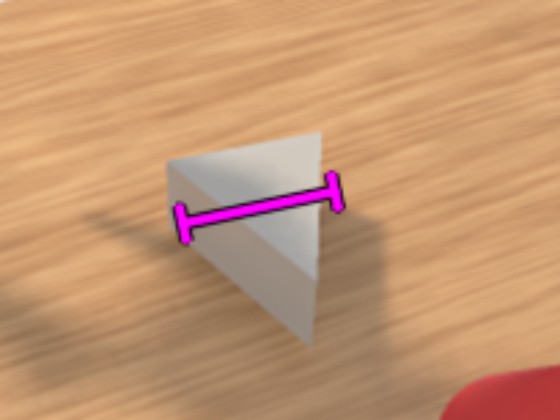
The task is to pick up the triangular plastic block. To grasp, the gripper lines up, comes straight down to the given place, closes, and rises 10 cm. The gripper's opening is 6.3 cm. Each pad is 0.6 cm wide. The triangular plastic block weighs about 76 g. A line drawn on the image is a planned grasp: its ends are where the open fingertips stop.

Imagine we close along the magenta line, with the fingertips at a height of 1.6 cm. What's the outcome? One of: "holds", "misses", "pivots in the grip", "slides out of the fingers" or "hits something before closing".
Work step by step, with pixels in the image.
Open fingertips: (182, 223) and (334, 191)
Way in: clear.
The fingers overlap it by 1.8 cm from their tips.
Width at the pads: 5.3 cm
Once gripped, the pads press on it about 20° from head-on.
Weight: about 76 g
Center of mass: (265, 220), 0.9 cm horizontally from the middle of where it's gripped
The pads can hold that.
Answer: holds
